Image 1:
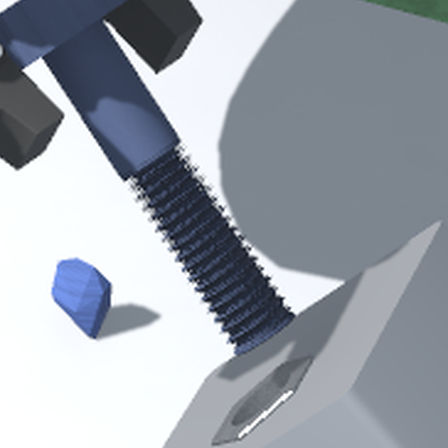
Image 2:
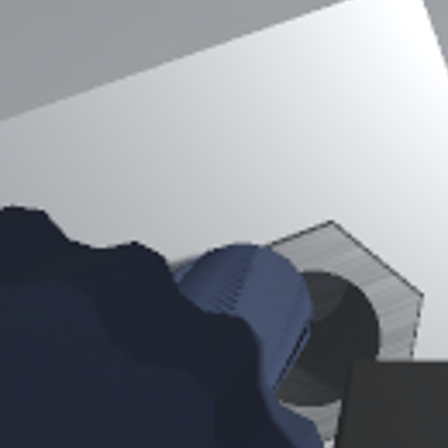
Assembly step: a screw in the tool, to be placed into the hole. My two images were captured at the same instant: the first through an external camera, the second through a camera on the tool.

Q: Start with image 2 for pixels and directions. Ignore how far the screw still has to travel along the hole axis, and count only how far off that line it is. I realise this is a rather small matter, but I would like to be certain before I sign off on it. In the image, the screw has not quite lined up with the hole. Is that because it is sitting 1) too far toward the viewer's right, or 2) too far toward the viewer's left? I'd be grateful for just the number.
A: 2
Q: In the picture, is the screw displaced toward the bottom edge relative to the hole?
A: No
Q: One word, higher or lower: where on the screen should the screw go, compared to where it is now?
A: lower
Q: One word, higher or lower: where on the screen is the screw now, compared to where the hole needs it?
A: higher
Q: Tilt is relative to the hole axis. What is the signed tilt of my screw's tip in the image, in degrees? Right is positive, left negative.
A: 10°
